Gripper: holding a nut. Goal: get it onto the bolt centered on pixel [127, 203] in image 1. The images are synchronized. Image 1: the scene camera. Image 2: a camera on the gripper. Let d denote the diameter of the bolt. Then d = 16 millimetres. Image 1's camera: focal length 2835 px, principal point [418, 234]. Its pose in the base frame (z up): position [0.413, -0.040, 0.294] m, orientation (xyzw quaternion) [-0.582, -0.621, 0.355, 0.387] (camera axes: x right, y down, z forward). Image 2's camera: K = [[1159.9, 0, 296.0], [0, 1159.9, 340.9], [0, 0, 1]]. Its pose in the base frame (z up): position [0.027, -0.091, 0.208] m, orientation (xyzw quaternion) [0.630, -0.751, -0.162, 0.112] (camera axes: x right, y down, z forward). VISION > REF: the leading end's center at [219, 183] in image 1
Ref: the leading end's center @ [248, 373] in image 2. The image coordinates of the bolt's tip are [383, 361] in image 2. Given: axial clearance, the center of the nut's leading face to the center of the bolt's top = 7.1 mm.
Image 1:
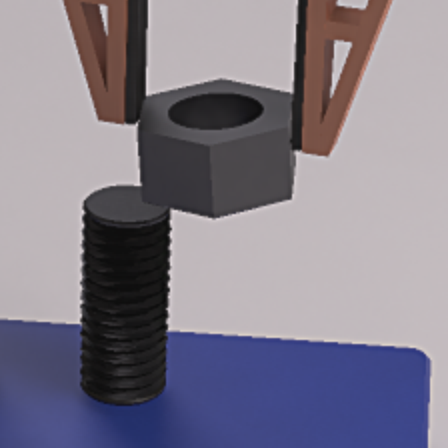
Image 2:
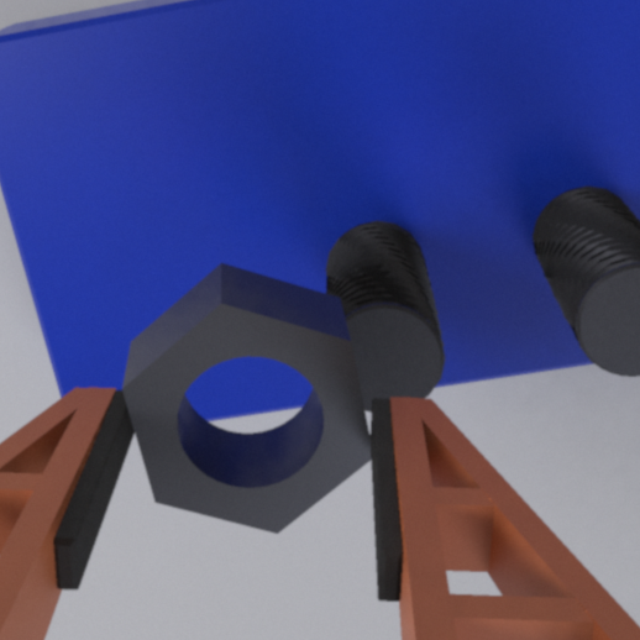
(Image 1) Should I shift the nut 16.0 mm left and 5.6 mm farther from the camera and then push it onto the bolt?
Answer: No. Tilt the nut's rear end 5° right, pivoting on its leading end. Then make that move, and guide it straight on.
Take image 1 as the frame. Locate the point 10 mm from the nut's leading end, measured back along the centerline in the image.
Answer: [216, 130]
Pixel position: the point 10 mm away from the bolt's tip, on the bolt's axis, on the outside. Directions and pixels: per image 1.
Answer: [128, 151]
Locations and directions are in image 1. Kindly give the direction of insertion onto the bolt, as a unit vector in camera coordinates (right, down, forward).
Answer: [-0.07, 0.89, 0.45]
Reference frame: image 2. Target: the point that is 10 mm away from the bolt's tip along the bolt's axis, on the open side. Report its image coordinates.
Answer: [386, 394]
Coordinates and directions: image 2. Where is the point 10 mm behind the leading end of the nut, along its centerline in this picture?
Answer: [250, 409]
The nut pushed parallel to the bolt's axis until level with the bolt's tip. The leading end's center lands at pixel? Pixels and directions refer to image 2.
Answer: [252, 350]
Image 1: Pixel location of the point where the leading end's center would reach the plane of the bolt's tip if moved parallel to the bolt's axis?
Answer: [218, 220]
